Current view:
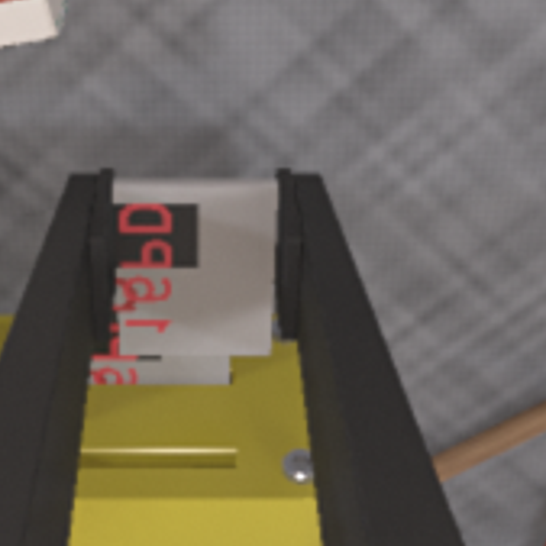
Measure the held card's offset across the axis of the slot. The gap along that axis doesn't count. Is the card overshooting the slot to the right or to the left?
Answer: right
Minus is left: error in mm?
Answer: 6.5 mm
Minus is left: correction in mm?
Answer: -6.5 mm
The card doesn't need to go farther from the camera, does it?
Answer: No, it doesn't.
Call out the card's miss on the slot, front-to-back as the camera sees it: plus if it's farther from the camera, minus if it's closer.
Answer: +12.0 mm
